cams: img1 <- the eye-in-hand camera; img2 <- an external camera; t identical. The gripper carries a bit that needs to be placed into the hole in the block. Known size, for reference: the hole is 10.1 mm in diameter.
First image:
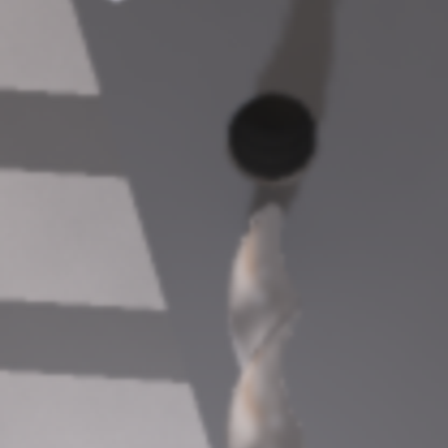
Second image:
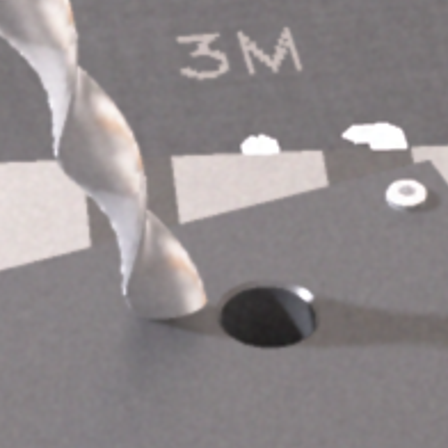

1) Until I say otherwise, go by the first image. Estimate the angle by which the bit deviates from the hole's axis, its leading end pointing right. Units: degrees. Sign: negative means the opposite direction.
-1
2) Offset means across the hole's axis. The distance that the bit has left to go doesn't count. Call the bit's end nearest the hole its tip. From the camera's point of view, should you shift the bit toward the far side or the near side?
The near side
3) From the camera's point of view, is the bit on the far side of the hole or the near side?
The far side
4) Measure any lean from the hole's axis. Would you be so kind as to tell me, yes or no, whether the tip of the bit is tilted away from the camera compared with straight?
No
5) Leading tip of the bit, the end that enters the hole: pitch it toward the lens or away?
Away
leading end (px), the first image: (263, 229)
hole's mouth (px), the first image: (272, 139)
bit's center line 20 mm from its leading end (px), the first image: (265, 354)
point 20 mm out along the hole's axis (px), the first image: (271, 197)
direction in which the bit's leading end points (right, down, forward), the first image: [-0.01, -0.69, 0.72]
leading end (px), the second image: (170, 305)
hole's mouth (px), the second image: (268, 313)
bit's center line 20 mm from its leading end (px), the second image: (106, 172)
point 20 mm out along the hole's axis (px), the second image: (275, 163)
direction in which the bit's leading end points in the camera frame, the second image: [0.35, 0.63, 0.70]
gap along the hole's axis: 1.5 mm
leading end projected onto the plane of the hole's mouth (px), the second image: (170, 316)
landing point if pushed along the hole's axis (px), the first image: (264, 225)
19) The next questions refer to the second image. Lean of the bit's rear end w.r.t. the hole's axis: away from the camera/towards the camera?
towards
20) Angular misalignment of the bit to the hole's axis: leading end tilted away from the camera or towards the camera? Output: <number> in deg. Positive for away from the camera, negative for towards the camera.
+5
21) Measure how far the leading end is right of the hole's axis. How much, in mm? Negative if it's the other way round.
-10.3
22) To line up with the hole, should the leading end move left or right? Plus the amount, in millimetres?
10.3 mm right
